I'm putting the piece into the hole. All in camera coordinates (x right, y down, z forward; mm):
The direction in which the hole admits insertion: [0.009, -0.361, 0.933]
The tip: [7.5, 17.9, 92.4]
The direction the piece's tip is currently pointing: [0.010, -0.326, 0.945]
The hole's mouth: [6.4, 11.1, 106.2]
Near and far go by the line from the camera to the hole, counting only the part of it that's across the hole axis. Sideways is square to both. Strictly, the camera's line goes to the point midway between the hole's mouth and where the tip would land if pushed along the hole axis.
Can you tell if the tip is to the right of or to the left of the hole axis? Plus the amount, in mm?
Right, 1.1 mm

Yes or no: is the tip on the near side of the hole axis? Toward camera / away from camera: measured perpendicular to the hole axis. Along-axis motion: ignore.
No

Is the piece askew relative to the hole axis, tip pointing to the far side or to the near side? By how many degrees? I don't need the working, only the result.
Far side, 2°
